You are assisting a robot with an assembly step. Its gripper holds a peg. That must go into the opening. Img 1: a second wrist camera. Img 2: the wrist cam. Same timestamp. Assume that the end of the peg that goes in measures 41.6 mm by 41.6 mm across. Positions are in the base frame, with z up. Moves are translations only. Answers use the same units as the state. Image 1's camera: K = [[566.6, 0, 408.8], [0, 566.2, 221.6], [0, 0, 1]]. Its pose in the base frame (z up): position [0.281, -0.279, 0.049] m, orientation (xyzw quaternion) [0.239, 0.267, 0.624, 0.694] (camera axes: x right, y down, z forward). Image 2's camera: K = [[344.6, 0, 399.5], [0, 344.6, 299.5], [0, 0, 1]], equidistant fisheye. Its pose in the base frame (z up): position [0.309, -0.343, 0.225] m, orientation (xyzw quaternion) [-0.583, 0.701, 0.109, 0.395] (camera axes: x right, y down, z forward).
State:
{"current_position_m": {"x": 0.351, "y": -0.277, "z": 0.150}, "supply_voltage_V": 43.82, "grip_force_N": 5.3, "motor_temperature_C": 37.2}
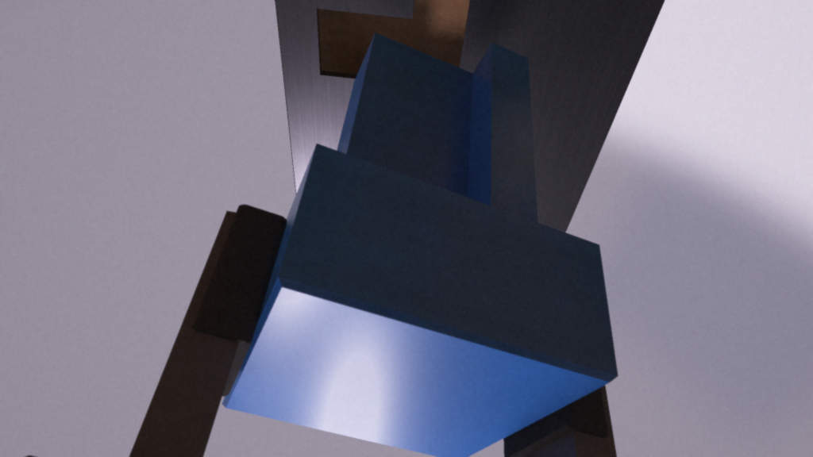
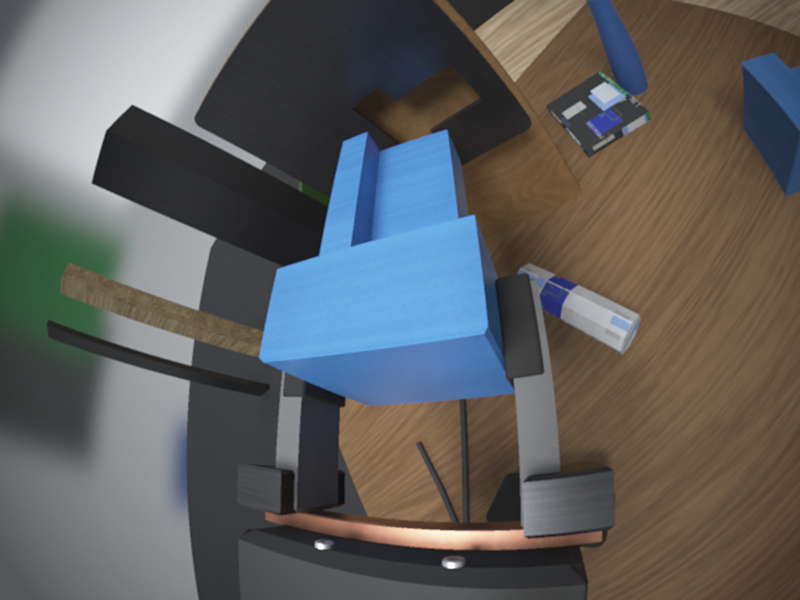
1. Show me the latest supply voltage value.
43.82 V

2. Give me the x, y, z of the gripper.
{"x": 0.351, "y": -0.277, "z": 0.150}

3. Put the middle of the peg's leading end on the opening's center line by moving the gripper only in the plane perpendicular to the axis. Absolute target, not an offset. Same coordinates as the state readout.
{"x": 0.351, "y": -0.291, "z": 0.154}
